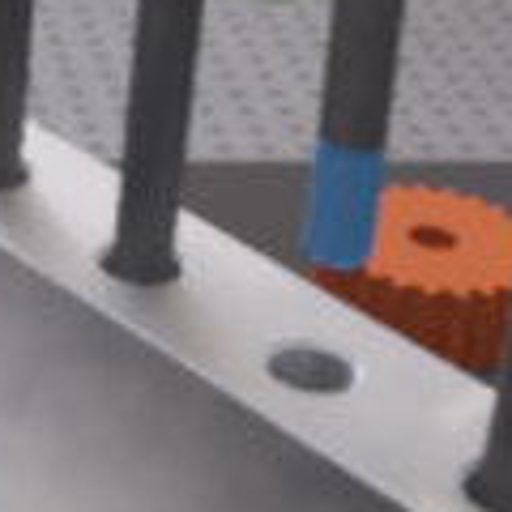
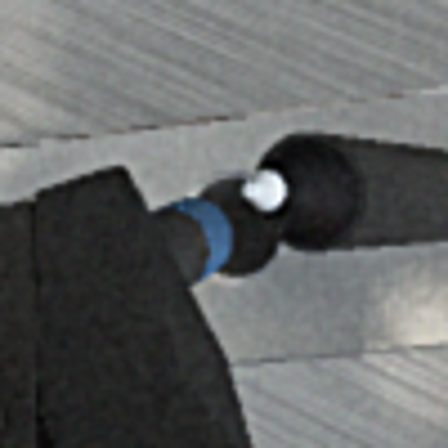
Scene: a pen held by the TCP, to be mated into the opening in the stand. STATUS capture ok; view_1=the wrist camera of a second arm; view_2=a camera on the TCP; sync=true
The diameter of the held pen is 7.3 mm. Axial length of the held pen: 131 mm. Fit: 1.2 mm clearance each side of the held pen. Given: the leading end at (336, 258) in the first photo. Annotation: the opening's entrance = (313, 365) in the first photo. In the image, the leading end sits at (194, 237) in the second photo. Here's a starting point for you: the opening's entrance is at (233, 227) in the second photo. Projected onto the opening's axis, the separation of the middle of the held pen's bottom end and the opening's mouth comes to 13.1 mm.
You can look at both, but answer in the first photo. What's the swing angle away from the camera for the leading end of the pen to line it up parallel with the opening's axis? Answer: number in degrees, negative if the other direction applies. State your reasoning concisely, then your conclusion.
Leading end at (336, 258)
20 mm back along its center line: (360, 73)
If it were straight, that would be at (366, 83)
The difference has a component of 10.7 px further from the camera
At about 3.98 px/mm, that's 10.7 / 3.98 = 2.7 mm
Its rear end leans asin(2.7 / 20) = 8° that way, so its leading end points nearer to the camera
Answer: +8
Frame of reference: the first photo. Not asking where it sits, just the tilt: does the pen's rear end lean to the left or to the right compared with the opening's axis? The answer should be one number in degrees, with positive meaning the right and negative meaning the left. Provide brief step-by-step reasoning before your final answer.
Leading end at (336, 258)
20 mm back along its center line: (360, 73)
If it were straight, that would be at (366, 83)
The difference has a component of 7.8 px to the left
At about 10.04 px/mm, that's 7.8 / 10.04 = 0.8 mm
Its rear end leans asin(0.8 / 20) = 2° that way, so its leading end points to the right
Answer: -2
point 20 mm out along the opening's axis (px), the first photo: (340, 201)
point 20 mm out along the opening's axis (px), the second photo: (171, 229)
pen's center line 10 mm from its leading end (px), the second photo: (174, 247)
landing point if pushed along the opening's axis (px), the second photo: (232, 235)
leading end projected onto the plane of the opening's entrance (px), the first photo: (319, 364)
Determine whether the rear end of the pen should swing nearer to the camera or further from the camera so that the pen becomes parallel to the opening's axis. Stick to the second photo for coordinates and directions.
further
